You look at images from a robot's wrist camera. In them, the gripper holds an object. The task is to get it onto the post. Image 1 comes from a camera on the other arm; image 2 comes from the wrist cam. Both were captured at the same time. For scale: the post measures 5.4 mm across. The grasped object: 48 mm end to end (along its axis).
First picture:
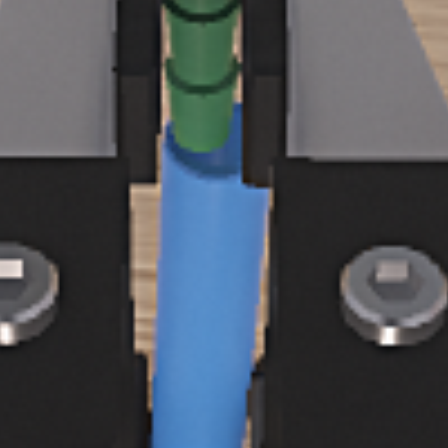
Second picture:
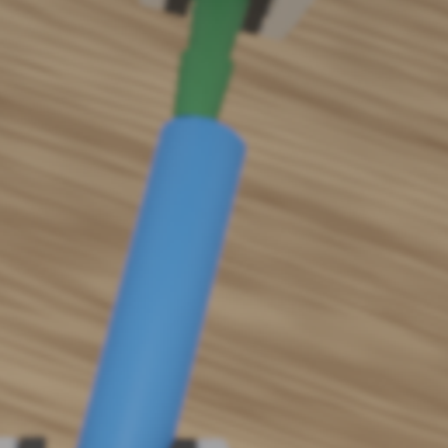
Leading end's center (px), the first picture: (218, 136)
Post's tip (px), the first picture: (201, 130)
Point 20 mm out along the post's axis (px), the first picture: (200, 293)
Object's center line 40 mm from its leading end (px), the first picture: (198, 438)
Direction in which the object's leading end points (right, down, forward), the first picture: [0.05, -0.75, -0.66]
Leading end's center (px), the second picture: (203, 139)
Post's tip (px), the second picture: (192, 127)
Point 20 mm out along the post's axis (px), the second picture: (149, 324)
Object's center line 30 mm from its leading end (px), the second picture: (127, 436)
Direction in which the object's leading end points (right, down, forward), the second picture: [0.24, -0.94, 0.23]
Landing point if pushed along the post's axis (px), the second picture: (205, 131)
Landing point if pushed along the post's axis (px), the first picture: (218, 128)

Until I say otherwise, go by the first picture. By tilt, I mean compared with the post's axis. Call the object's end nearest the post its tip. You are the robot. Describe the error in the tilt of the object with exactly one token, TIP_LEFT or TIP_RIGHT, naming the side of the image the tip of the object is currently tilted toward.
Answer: TIP_RIGHT

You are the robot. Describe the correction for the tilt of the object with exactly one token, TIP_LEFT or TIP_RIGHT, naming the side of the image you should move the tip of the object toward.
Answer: TIP_LEFT
